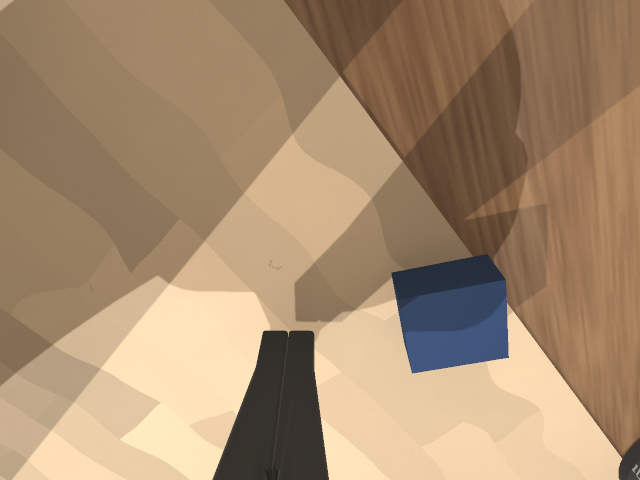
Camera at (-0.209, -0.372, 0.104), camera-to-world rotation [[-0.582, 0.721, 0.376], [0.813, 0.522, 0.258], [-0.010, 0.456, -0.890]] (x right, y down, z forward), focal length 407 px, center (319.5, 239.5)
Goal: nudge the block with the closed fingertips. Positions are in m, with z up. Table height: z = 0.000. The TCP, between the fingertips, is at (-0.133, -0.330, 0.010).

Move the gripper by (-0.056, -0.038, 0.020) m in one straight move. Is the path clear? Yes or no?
Yes
